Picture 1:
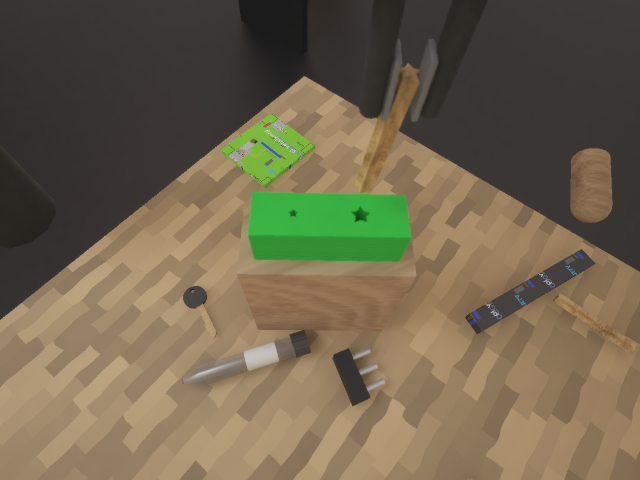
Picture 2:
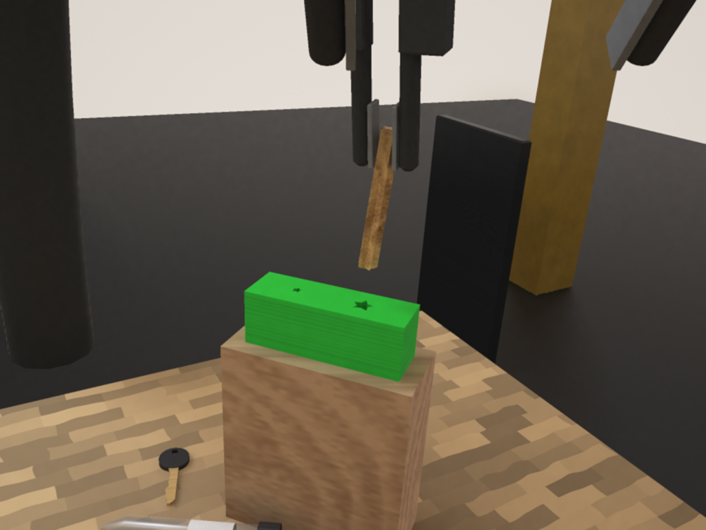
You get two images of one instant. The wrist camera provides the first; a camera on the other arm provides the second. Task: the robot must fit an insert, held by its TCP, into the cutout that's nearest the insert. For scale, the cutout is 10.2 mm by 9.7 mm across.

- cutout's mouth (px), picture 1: (361, 214)
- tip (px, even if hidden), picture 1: (364, 188)
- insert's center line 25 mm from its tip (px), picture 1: (377, 153)
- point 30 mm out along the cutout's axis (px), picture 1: (369, 178)
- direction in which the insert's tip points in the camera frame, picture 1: [-0.13, 0.47, 0.87]
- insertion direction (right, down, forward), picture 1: [-0.03, 0.47, 0.88]
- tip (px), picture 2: (366, 266)
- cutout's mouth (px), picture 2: (362, 304)
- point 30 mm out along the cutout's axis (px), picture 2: (366, 245)
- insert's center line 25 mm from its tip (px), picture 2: (375, 217)
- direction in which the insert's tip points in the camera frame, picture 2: [-0.14, 0.89, 0.43]
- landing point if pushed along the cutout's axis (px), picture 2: (364, 301)
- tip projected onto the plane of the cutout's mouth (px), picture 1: (359, 208)
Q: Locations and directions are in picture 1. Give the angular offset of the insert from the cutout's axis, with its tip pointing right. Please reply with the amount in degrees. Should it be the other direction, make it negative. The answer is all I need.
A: -5.5
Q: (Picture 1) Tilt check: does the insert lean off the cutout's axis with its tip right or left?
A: left
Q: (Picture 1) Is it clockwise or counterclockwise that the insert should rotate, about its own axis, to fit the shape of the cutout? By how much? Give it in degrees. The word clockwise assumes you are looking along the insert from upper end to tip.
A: 0.0°
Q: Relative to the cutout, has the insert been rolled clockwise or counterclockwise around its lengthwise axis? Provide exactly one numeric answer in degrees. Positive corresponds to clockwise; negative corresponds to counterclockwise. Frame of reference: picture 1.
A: 0.0
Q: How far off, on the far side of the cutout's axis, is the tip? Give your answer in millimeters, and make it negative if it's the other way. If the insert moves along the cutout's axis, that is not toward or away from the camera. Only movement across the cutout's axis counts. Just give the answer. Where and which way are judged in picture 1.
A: 3.2
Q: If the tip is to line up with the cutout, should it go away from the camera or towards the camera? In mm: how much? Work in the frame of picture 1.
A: 3.2 mm towards
